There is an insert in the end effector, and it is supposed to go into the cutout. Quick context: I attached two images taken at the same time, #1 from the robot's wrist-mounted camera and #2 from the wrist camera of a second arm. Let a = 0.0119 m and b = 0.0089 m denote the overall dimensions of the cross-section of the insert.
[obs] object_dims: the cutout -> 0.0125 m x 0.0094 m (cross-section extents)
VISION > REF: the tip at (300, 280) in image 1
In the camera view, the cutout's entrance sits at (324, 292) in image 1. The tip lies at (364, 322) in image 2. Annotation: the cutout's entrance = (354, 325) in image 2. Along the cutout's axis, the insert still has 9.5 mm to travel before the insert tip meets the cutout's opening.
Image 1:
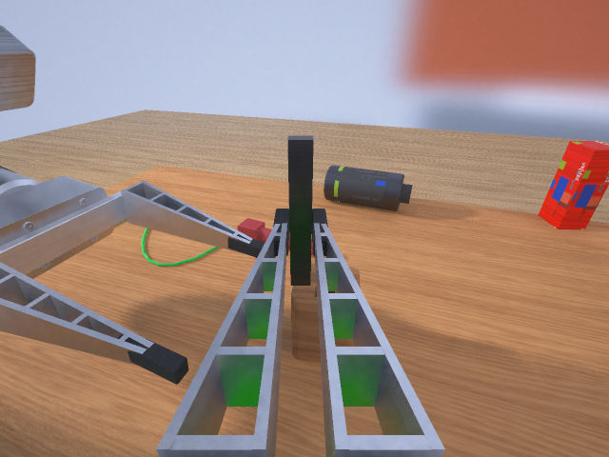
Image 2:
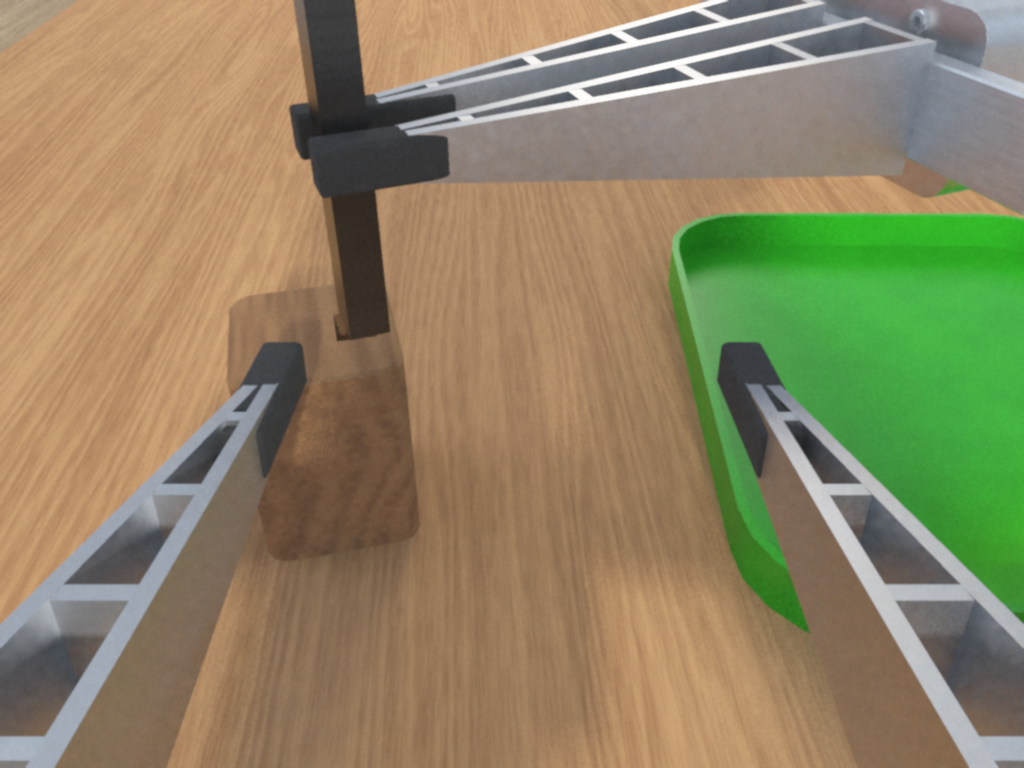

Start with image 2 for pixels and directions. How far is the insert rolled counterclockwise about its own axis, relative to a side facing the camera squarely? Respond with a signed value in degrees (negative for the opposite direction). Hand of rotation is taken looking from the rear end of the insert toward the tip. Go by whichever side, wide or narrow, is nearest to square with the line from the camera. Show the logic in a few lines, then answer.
Across its tip, its midline runs from (344, 326) to (383, 318)
Square to the camera, that would run from (344, 325) to (384, 320)
So it's rolled about 10° counterclockwise
Answer: 10
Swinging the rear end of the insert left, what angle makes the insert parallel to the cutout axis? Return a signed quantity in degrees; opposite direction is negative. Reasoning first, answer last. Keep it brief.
Tip at (364, 322)
50 mm back along its center line: (335, 98)
If it were straight, that would be at (335, 98)
The difference has a component of 0.0 px left
At about 5.35 px/mm, that's 0.0 / 5.35 = 0.0 mm
Its rear end leans asin(0.0 / 50) = 0° that way
Answer: 0
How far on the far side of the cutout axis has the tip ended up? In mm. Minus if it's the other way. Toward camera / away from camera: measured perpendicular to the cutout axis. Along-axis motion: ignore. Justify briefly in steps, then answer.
Image 2: tip at (364, 322), cutout at (354, 325)
Image 1: tip at (300, 280), cutout at (324, 292)
Let g be the gap along the axis, d the offset away from image 2's camera, and s the offset to the right in image 2
s ≈ 2.3 mm
In image 2 it looks 0.3 mm out along the axis: 0.85 g + 0.52 d = 0.3
In image 1 it looks -15.0 mm across the axis (right is positive): 1.0 d - 0.06 s = -15.0
Solving: g = 9.4 mm, d = -14.9 mm
Answer: -14.9
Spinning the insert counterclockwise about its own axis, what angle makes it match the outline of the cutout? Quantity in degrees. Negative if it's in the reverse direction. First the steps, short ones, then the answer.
Across its tip, its midline runs from (344, 326) to (383, 318)
Matched to the cutout, that would run from (344, 325) to (384, 320)
So it's rolled about 8° counterclockwise
Answer: -8
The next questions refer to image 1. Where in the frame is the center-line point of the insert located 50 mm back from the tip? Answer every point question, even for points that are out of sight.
(300, 207)
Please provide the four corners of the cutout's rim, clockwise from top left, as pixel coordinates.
(315, 286), (335, 288), (334, 298), (314, 296)
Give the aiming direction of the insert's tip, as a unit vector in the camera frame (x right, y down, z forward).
[0.00, 0.87, 0.49]
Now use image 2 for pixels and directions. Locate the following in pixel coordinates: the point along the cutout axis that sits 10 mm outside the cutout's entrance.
(349, 289)
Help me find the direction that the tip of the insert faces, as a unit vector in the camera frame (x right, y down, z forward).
[0.01, 0.81, 0.59]
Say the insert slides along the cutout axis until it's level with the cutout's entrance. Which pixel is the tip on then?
(368, 357)
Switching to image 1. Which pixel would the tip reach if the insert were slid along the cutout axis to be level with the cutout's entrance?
(300, 292)
